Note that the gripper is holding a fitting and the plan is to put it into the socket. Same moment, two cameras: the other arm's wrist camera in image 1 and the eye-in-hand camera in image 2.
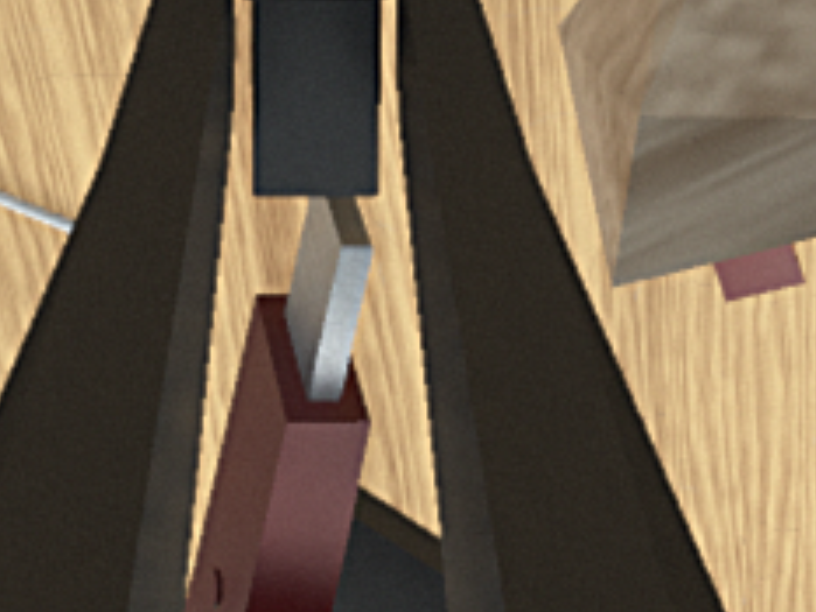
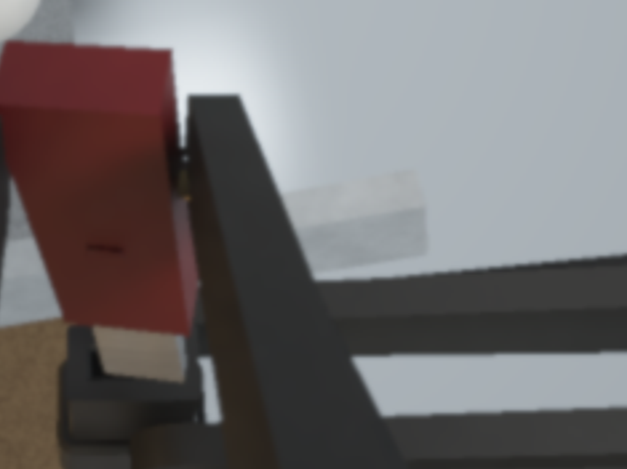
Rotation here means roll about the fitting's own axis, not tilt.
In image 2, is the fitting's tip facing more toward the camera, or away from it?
away
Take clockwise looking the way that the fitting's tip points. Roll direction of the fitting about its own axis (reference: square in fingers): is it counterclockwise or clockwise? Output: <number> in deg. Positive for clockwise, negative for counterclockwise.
12
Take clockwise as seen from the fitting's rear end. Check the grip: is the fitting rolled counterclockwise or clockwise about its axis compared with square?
clockwise
